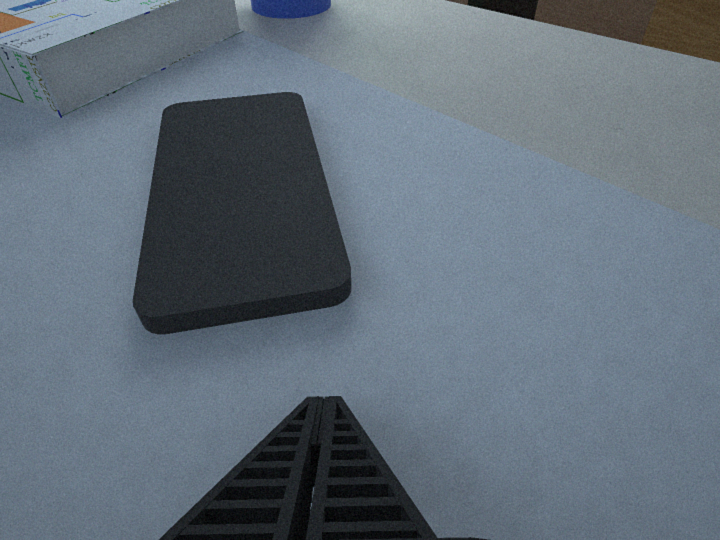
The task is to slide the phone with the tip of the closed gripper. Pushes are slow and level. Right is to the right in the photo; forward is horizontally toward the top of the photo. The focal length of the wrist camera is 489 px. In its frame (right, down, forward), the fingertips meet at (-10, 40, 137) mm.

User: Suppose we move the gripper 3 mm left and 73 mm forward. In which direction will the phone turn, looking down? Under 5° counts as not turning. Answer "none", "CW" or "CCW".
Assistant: CCW

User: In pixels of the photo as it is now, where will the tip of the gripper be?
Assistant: (325, 241)

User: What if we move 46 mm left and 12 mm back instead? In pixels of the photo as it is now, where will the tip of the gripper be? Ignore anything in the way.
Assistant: (146, 458)

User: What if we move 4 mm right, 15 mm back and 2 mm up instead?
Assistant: (335, 465)

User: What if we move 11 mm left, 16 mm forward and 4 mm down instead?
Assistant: (292, 373)

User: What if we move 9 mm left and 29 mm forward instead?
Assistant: (300, 332)
